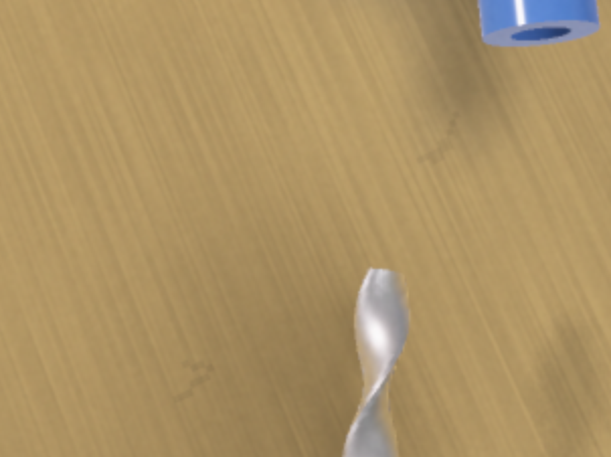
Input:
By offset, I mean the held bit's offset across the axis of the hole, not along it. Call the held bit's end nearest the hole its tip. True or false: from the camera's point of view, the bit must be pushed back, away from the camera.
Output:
False

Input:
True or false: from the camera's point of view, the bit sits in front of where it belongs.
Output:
False

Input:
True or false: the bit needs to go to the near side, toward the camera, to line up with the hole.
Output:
True

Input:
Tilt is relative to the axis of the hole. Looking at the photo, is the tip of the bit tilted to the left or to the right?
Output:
To the right.

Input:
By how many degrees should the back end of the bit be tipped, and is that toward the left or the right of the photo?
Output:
10°, toward the right.

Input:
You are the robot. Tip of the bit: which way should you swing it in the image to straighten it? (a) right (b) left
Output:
b

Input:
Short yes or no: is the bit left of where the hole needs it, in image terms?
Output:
Yes
